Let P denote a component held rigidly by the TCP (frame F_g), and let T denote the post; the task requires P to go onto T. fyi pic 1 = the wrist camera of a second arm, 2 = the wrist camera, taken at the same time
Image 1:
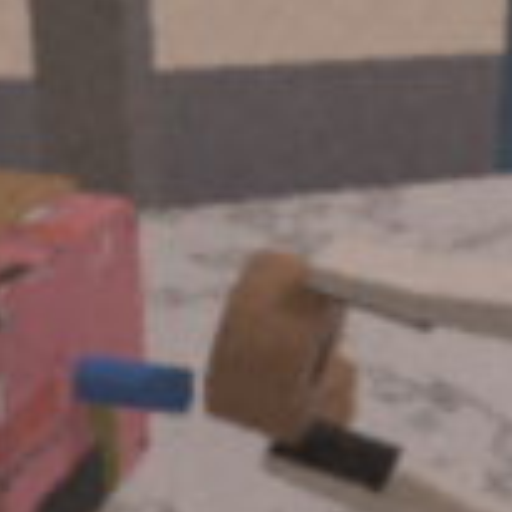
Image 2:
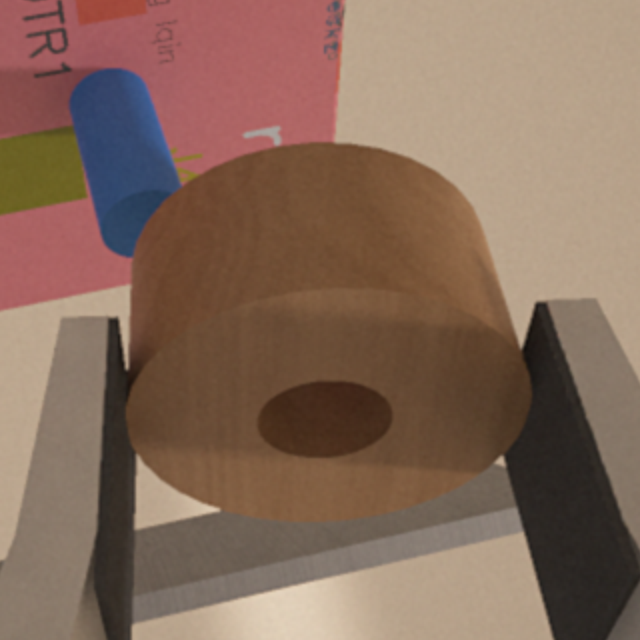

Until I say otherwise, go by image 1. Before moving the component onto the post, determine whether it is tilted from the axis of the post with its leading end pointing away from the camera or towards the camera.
towards
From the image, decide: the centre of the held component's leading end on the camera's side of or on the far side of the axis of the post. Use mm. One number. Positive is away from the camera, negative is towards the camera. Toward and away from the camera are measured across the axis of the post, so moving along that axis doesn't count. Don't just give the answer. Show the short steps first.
Image 1: leading end at (237, 332), post at (186, 392)
Image 2: leading end at (305, 274), post at (146, 225)
Let g be the gap along the axis, d the offset away from image 1's camera, and s the offset downward in image 1
s ≈ -14.4 mm
In image 1 it looks 9.2 mm out along the axis: 0.95 g + 0.32 d + 0.01 s = 9.2
In image 2 it looks 15.4 mm across the axis (right is positive): -0.53 d - 0.85 s = 15.4
Solving: g = 11.8 mm, d = -6.0 mm
Answer: -6.0
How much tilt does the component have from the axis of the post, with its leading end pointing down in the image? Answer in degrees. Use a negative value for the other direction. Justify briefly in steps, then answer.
Leading end at (237, 332)
10 mm back along its center line: (280, 347)
If it were straight, that would be at (281, 337)
The difference has a component of 9.4 px down in the image
At about 4.64 px/mm, that's 9.4 / 4.64 = 2.0 mm
Its back end leans asin(2.0 / 10) = 12° that way, so its leading end points up in the image
Answer: -12
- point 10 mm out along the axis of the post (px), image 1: (229, 397)
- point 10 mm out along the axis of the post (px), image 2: (164, 286)
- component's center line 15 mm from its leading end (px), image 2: (319, 384)
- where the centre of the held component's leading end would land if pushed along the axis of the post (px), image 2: (274, 203)
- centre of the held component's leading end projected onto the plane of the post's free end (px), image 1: (184, 325)
